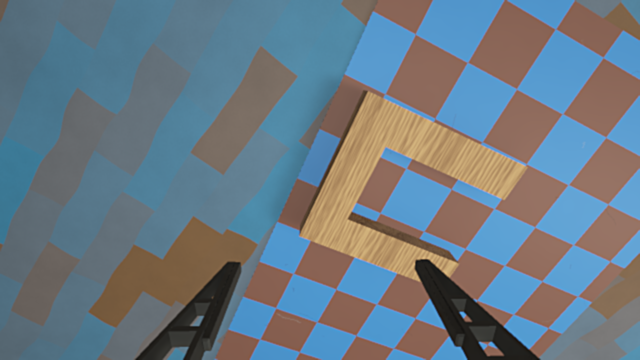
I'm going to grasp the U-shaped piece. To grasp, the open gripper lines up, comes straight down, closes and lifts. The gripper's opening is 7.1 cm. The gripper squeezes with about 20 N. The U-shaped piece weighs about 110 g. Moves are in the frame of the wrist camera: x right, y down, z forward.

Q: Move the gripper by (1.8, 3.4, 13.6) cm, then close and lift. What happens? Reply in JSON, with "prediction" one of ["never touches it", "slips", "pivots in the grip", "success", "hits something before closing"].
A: {"prediction": "hits something before closing"}

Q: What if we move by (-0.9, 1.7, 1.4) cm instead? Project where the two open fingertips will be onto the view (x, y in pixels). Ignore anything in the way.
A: (230, 294) and (385, 292)

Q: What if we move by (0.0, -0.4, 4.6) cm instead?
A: (263, 235) and (387, 233)
